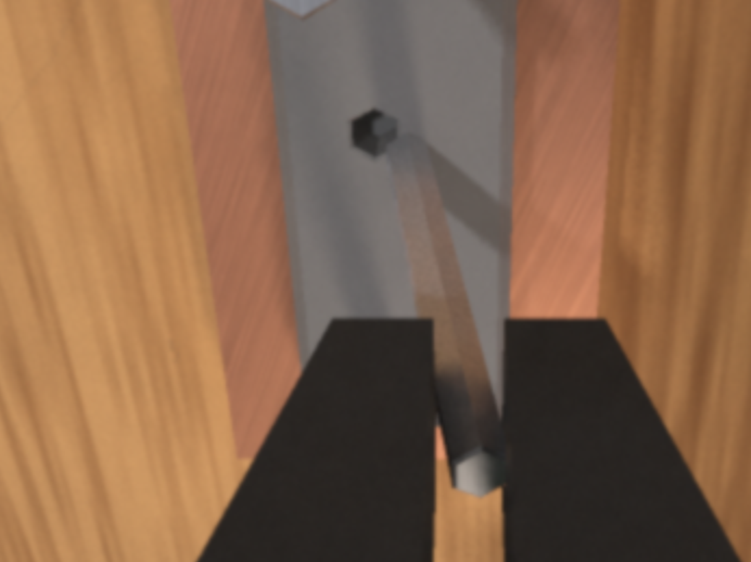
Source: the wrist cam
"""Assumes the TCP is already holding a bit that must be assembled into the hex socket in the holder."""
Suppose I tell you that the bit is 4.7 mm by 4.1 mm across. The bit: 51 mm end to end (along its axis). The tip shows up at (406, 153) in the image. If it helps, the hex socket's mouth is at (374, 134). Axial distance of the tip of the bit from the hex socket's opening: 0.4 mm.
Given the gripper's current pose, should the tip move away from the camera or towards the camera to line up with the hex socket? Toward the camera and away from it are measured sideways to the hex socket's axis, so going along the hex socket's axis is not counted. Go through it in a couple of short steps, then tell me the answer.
Tip at (406, 153), hex socket at (374, 134)
Gap along the axis ≈ 0.4 mm
Pushed straight in, it lands at (406, 151)
Its miss has a component of 12.3 px away from the camera
Scale that way ≈ 9.04 px/mm
Offset = 12.3 / 9.04 = 1.4 mm
So: towards
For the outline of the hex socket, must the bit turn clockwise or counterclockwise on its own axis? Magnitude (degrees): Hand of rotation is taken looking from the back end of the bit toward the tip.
0°
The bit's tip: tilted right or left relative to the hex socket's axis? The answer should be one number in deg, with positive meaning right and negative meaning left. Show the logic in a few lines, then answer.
Tip at (406, 153)
50 mm back along its center line: (479, 465)
If it were straight, that would be at (375, 465)
The difference has a component of 103.4 px right
At about 14.5 px/mm, that's 103.4 / 14.5 = 7.1 mm
Its back end leans asin(7.1 / 50) = 8° that way, so its tip points left
So: -8
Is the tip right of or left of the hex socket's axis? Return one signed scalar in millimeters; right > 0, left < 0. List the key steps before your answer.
Tip at (406, 153), hex socket at (374, 134)
Gap along the axis ≈ 0.4 mm
Pushed straight in, it lands at (406, 151)
Its miss has a component of 33.6 px right
Scale that way ≈ 9.82 px/mm
Offset = 33.6 / 9.82 = 3.4 mm
So: 3.4
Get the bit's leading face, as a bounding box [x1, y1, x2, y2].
[385, 133, 426, 173]
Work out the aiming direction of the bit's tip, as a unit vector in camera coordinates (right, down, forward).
[-0.14, -0.58, 0.80]
